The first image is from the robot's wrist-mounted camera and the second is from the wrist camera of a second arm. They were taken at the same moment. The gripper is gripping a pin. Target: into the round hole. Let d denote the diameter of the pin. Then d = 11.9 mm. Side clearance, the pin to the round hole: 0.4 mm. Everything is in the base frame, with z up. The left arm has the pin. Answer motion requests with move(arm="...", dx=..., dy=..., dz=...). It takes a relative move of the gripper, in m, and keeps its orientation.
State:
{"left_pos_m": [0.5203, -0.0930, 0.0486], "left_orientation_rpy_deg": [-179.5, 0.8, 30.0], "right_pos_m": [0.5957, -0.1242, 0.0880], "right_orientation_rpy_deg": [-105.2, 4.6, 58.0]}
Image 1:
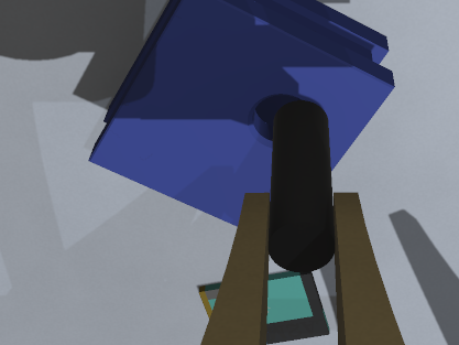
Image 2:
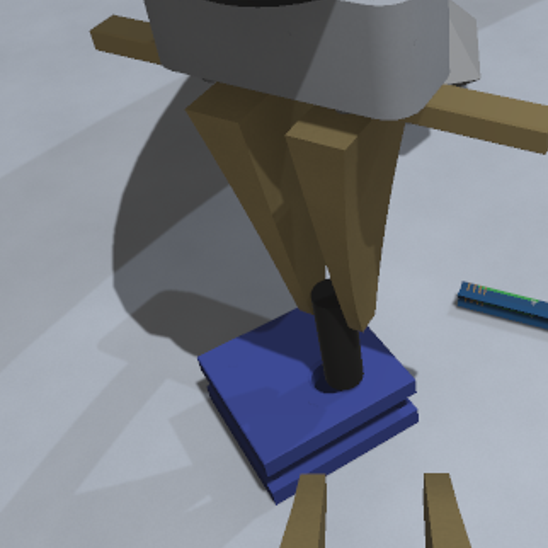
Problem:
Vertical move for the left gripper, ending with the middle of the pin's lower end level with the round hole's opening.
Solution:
move(arm="left", dx=0.0000, dy=0.0000, dz=-0.0014)
